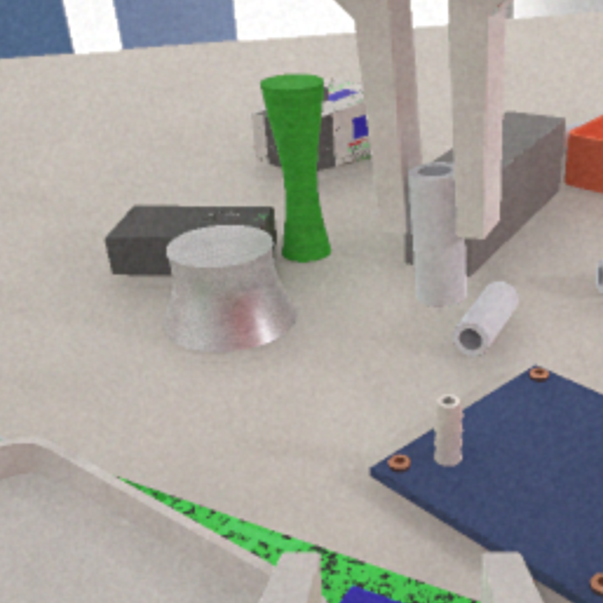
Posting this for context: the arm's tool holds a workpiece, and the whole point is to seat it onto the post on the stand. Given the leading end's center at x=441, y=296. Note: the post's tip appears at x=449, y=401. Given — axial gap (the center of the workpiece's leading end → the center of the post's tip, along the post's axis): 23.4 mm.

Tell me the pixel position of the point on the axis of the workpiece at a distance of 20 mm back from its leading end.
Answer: x=437, y=217
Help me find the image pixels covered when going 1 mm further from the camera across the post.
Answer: 2.2
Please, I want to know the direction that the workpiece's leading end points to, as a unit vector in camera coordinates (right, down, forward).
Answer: [0.08, 0.84, 0.54]
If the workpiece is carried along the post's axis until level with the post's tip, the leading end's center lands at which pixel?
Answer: x=441, y=377
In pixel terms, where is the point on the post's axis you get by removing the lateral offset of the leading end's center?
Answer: x=450, y=317
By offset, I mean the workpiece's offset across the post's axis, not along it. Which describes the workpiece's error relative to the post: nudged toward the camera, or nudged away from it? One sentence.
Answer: It's nudged away from the camera.
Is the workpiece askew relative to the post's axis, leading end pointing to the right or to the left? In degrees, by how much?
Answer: 4 degrees right
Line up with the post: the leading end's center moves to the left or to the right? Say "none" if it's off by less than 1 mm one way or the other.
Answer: Right
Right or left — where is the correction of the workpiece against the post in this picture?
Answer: Right
